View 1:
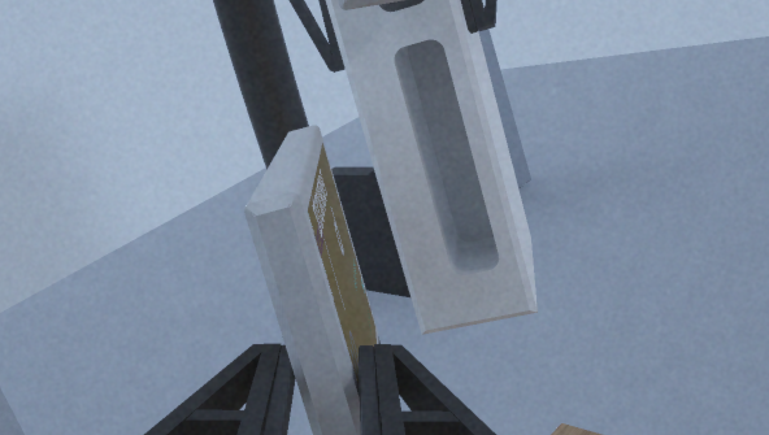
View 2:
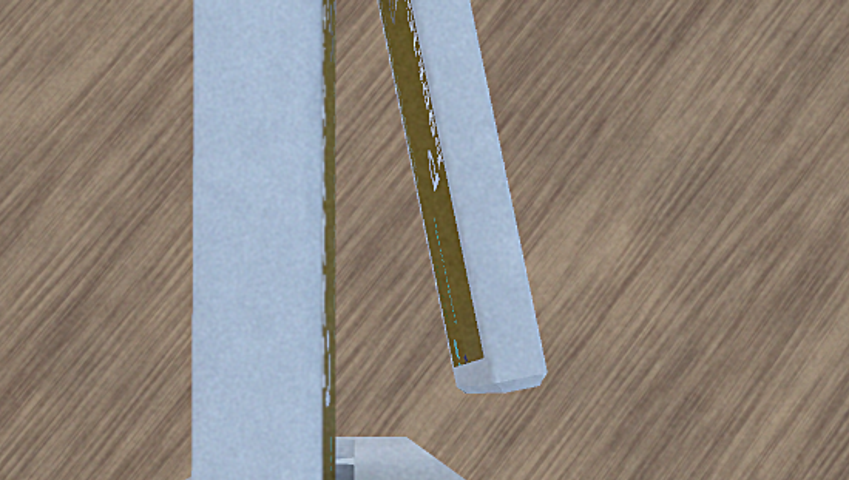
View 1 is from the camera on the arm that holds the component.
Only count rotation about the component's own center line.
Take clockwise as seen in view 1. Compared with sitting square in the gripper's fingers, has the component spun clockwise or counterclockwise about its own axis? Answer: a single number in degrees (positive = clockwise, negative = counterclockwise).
-16

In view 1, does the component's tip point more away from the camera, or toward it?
away

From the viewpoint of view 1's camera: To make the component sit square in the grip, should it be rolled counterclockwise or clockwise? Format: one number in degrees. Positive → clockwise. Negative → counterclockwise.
16
